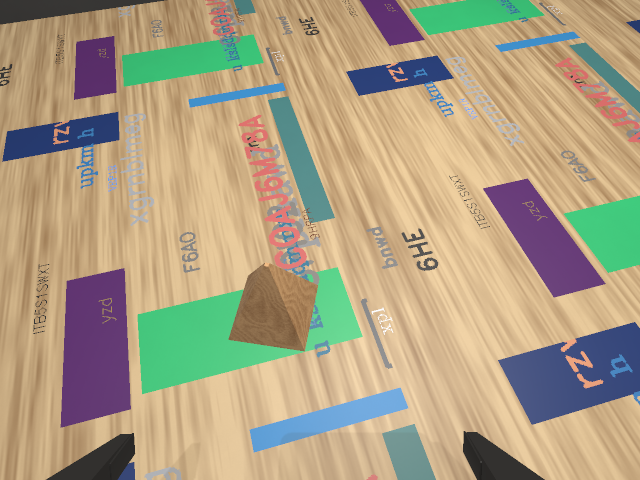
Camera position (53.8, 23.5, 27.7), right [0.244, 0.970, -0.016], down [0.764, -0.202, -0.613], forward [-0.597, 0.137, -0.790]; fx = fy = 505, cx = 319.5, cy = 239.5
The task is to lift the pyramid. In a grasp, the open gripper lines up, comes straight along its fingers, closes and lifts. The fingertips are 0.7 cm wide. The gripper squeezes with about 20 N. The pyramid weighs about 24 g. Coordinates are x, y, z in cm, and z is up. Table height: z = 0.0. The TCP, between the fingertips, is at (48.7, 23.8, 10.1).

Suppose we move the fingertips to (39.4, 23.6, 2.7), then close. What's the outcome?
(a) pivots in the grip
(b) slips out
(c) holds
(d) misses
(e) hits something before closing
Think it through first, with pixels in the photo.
Open fingertips: (167, 316) and (363, 315)
Their height above the table: 2.7 cm
Way in: clear.
Between the pads: nothing. They close 0.4 cm short of it.
Answer: d

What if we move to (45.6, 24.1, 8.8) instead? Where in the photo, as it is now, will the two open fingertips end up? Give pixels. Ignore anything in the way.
(151, 373) and (431, 372)

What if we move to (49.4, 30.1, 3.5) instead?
(323, 467) and (570, 466)

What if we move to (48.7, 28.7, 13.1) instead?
(271, 373) and (636, 370)
